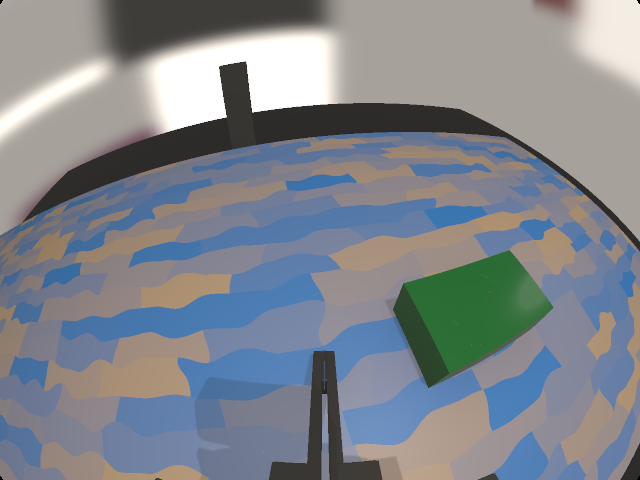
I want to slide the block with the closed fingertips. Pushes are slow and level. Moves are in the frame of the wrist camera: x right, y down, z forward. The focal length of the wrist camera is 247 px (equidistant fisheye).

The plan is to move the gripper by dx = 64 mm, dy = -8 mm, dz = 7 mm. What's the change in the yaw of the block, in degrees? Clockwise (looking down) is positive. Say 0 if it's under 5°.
0
